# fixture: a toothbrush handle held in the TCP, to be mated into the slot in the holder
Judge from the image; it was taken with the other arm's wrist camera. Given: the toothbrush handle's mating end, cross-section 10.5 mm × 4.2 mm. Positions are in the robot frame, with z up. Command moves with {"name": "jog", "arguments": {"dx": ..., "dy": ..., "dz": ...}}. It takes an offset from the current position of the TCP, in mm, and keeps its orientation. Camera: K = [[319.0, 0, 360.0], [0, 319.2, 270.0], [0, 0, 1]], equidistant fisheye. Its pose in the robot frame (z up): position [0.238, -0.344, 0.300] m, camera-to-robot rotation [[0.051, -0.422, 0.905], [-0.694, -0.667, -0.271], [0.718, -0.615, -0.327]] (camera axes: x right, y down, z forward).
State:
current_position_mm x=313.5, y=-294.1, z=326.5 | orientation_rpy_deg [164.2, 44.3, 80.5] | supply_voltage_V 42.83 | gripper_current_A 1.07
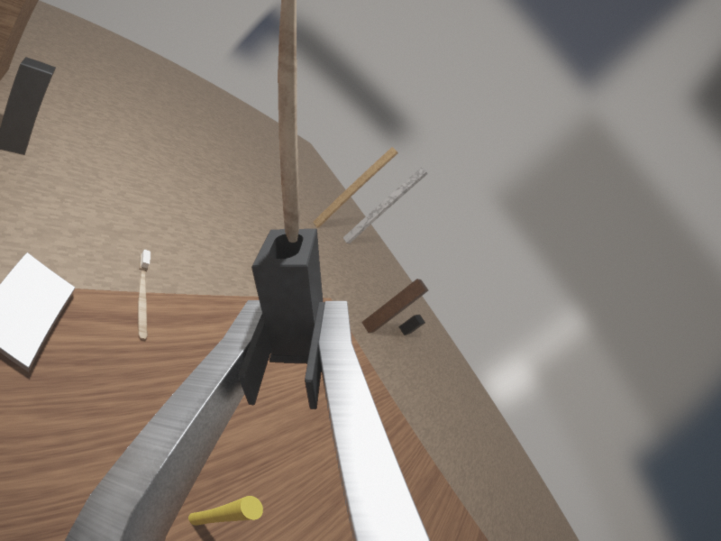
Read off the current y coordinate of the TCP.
-294.1
